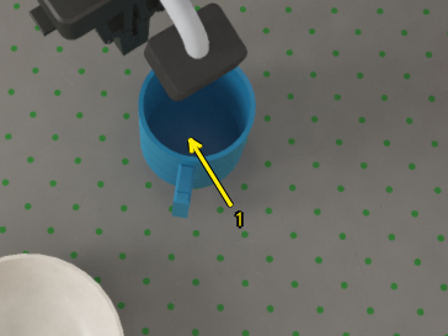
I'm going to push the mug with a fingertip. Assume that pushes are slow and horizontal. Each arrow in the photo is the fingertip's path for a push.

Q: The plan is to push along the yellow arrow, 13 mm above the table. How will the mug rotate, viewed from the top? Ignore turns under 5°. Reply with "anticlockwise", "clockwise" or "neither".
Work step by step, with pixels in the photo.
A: The push goes from [230, 204] to [190, 140].
In the photo, it goes mostly up.
The center of mass is at [192, 132]. Projected to the push's height, it's at [191, 141].
The push's line passes through the center of mass.
Pushing up, through the center of mass, slides it with almost no turn.
Answer: neither
